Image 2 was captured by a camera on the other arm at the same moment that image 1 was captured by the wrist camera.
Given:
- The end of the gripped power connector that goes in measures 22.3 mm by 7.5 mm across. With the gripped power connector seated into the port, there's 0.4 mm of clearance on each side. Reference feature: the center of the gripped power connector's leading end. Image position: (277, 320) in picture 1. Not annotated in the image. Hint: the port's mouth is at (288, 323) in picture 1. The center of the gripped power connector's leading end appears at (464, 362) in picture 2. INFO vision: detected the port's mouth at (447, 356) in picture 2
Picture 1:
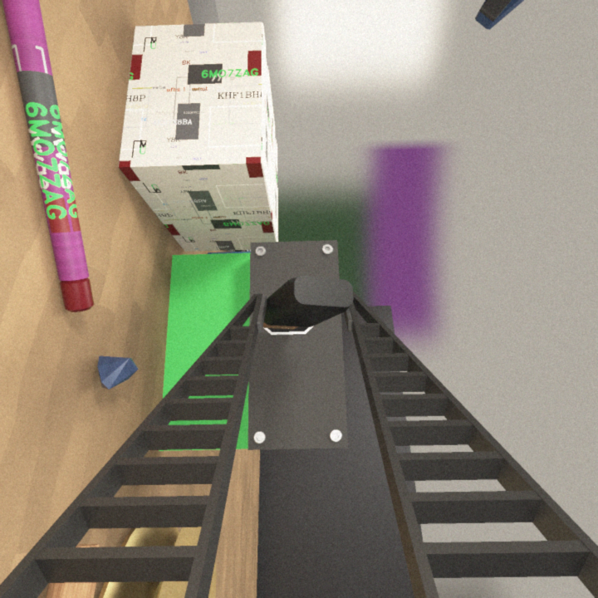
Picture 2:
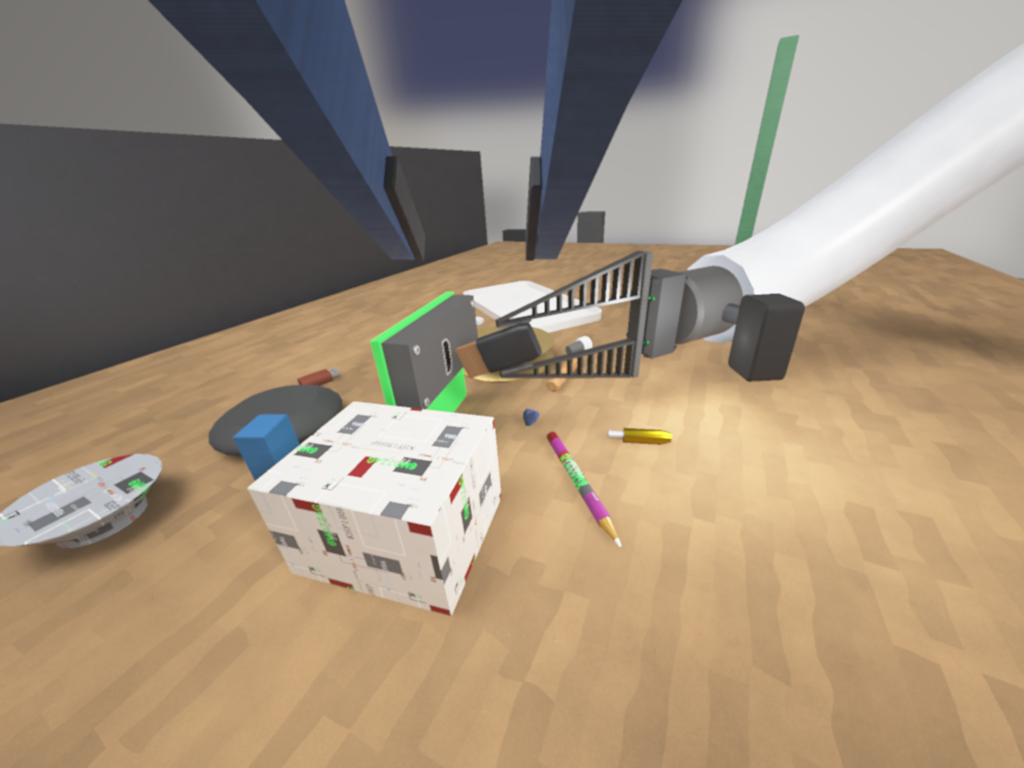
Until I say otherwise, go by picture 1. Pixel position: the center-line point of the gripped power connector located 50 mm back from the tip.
(320, 294)

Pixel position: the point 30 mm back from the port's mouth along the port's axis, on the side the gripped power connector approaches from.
(285, 309)

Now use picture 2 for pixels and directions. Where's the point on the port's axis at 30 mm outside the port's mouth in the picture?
(488, 358)

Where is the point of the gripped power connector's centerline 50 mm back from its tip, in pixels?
(529, 340)

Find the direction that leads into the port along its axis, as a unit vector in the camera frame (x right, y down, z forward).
[-0.96, -0.08, 0.26]

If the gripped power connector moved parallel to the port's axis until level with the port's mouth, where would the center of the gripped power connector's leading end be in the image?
(448, 361)

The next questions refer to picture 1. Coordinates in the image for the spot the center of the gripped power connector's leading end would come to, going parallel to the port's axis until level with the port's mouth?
(279, 325)

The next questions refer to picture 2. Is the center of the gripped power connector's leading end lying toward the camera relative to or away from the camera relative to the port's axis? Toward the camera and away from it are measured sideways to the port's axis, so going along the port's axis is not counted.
away

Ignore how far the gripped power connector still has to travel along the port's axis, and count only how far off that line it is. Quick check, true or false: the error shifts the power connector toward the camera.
False

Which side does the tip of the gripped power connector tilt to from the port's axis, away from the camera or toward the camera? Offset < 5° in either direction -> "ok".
away
